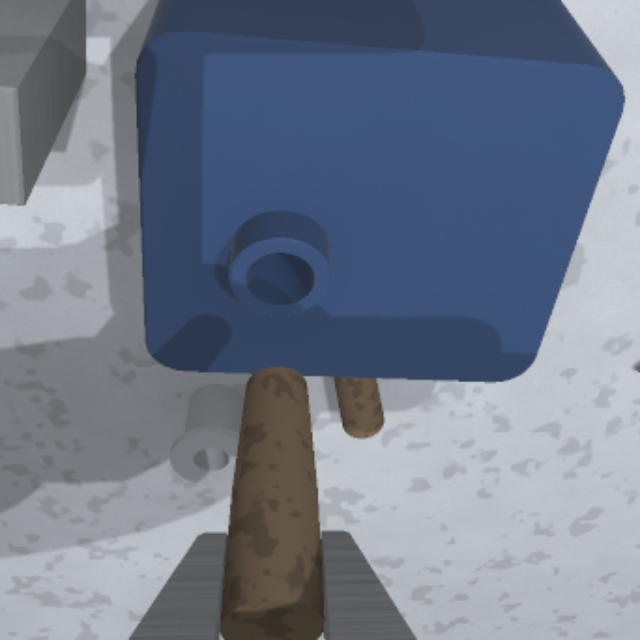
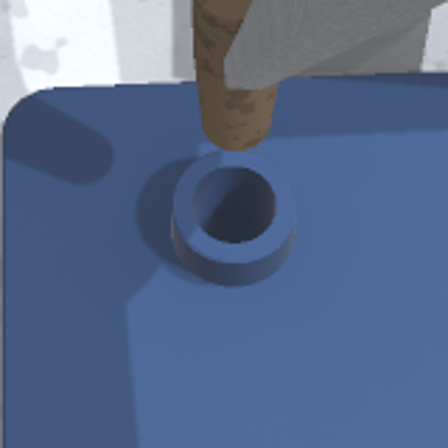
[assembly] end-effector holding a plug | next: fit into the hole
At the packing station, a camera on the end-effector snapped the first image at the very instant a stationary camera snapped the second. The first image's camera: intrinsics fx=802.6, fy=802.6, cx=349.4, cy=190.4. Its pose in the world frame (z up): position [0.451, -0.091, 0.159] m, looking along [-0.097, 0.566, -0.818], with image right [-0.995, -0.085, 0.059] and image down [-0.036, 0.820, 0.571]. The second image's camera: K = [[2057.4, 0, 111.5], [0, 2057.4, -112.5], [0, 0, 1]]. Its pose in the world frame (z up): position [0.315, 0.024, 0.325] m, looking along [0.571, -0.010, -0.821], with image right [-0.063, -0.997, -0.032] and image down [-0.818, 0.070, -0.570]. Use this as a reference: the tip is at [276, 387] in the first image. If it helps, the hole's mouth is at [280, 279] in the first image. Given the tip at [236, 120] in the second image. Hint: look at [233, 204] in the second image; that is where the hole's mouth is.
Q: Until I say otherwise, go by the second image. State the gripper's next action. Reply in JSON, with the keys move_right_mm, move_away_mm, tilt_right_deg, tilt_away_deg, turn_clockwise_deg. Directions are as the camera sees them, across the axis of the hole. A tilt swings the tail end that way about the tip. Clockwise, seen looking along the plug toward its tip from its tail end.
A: {"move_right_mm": 0.1, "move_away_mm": -0.2, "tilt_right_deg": 0, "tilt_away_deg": 0, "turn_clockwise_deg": 0}
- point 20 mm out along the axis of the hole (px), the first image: [278, 361]
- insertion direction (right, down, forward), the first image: [-0.06, -0.57, 0.82]
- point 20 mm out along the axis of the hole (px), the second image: [236, 140]
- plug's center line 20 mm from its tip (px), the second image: [238, 47]
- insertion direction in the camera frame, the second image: [0.03, 0.57, 0.82]
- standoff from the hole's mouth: 25.4 mm
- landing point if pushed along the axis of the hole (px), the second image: [233, 202]
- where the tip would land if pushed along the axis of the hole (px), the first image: [278, 280]
